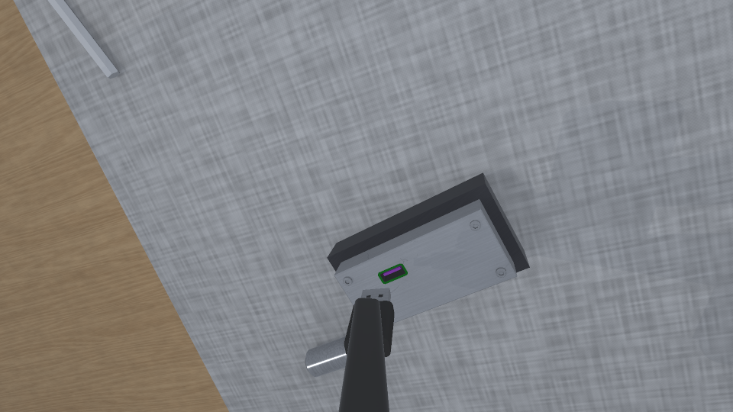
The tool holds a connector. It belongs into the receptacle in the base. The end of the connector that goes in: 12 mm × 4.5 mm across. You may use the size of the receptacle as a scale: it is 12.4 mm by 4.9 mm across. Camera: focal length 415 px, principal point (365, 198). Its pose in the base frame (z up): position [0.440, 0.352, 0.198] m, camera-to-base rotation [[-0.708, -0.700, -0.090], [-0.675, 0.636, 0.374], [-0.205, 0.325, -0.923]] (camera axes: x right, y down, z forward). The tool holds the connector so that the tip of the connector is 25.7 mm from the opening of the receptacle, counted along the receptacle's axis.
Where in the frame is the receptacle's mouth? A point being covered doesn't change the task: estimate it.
(392, 273)
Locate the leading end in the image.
(376, 292)
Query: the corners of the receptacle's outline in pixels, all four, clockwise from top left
(379, 274), (401, 265), (405, 273), (384, 282)
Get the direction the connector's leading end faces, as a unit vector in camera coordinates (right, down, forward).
[0.13, -0.37, 0.92]
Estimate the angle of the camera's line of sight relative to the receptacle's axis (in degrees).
31°
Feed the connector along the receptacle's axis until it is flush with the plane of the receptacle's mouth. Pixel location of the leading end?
(386, 265)
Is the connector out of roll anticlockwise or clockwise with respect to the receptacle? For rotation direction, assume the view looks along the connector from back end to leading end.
Clockwise
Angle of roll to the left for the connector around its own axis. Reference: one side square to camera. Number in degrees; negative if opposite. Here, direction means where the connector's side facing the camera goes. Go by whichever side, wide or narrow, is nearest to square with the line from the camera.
18
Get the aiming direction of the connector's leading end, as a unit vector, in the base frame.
[0.09, 0.03, -1.00]
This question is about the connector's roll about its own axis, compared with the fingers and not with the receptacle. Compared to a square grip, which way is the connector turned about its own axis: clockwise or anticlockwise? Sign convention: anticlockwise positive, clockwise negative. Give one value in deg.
13
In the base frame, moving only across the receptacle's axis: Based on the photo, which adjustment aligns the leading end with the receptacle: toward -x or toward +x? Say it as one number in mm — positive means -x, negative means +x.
5.5
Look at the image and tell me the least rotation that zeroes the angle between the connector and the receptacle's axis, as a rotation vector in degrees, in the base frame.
[-2, 5, 0]
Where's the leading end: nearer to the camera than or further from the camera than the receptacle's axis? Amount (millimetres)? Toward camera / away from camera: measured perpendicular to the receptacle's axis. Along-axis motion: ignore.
Nearer, 3.6 mm
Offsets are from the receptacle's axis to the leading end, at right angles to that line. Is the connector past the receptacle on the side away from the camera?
No
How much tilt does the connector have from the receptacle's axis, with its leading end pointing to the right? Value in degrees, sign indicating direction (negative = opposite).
-5
